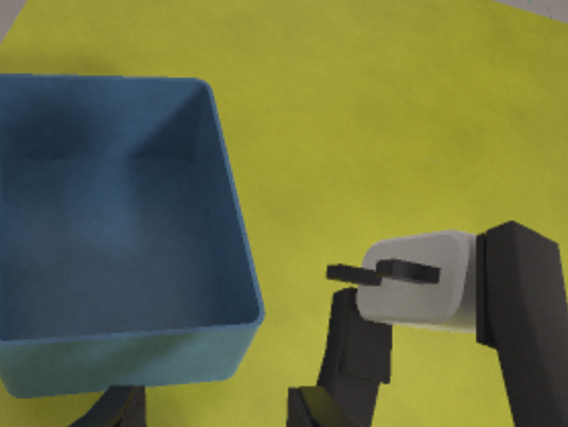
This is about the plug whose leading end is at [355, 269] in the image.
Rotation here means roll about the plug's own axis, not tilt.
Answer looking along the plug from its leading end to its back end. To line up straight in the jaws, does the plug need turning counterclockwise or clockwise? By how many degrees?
17° counterclockwise
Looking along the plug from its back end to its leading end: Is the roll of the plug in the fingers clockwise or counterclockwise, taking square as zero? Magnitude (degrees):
17° counterclockwise
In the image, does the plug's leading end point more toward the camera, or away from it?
toward
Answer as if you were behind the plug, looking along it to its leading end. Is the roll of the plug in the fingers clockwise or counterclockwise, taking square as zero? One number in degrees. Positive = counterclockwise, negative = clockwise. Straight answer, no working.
17
